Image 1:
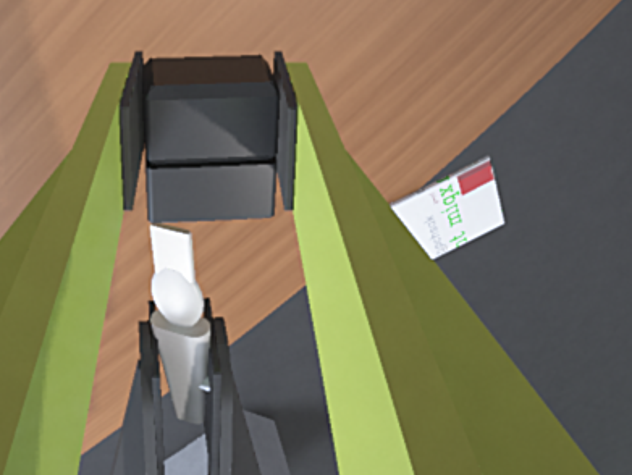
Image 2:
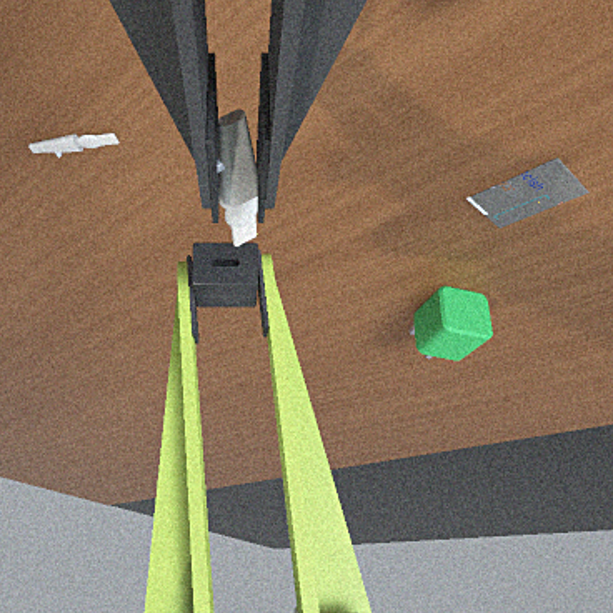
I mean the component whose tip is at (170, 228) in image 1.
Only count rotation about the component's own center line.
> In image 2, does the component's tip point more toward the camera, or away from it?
away
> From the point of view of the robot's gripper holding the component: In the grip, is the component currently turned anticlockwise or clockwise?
anticlockwise
